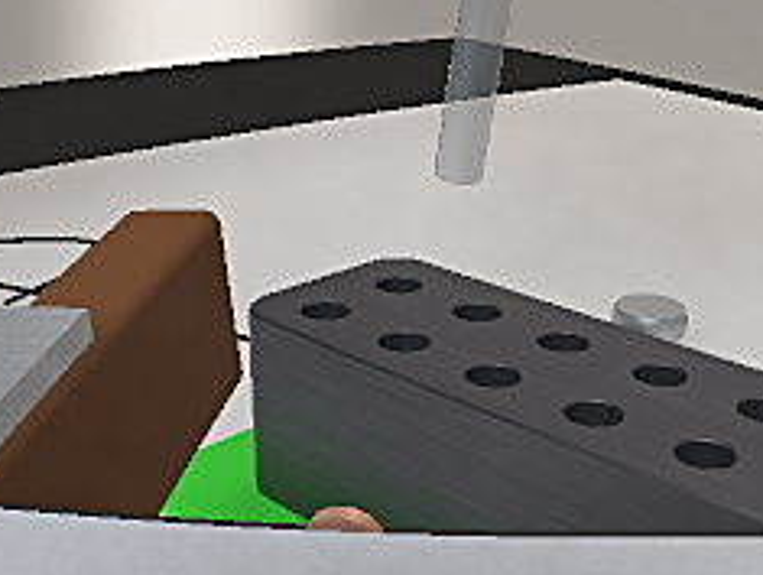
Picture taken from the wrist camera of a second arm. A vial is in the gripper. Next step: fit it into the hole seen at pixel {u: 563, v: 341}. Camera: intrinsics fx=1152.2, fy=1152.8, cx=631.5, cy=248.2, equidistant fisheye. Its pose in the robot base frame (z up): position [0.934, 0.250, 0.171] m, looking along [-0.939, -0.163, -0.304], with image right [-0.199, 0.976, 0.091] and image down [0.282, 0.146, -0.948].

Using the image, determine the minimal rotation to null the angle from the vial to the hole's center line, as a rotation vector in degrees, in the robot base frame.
[6, 0, 0]
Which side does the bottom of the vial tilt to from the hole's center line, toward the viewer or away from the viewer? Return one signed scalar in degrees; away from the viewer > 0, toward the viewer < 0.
2
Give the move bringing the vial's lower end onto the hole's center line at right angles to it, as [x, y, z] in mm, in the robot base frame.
[-17.7, 24.3, 0.0]
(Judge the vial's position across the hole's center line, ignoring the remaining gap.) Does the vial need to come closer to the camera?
No.
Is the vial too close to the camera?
Yes.
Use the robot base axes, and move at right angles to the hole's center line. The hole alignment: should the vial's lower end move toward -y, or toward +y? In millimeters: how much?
24 mm +y
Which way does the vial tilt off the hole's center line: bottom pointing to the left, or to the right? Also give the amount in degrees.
5° left
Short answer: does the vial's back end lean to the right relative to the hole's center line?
yes
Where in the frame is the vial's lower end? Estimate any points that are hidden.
(458, 178)
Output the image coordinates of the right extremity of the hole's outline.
(589, 343)
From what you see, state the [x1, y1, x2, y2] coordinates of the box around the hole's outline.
[538, 332, 589, 352]
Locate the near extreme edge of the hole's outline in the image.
(564, 352)
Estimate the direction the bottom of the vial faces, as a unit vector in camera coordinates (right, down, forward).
[-0.19, 0.93, 0.32]
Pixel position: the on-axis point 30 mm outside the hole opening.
(572, 229)
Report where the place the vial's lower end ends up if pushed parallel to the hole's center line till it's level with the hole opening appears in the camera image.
(450, 351)
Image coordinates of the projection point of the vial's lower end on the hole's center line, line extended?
(577, 175)
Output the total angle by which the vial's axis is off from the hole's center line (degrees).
6
